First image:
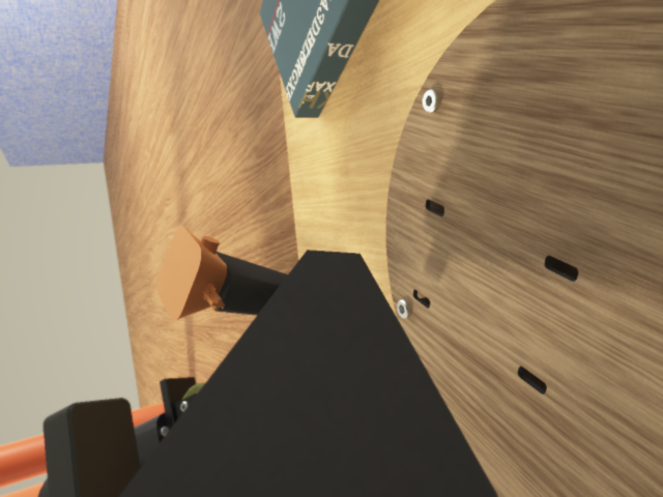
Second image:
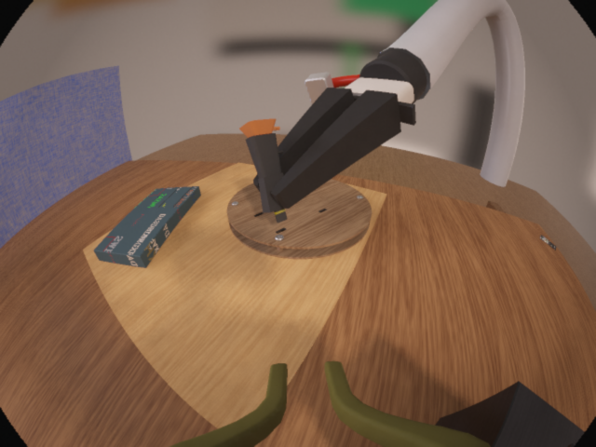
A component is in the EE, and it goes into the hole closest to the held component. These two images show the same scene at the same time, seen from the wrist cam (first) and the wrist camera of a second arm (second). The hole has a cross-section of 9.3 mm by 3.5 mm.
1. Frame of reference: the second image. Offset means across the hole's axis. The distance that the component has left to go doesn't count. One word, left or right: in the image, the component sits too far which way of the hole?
right

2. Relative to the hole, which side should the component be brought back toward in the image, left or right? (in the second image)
Left

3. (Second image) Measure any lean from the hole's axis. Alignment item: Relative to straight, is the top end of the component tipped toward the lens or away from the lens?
The top end is tipped 19.9° away from the lens.

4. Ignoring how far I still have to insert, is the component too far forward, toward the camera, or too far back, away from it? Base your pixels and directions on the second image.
It's too far forward.

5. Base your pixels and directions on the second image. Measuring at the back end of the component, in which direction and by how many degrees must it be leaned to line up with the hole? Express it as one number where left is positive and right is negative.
-12.2°

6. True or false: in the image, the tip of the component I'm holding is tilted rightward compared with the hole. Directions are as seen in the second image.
True
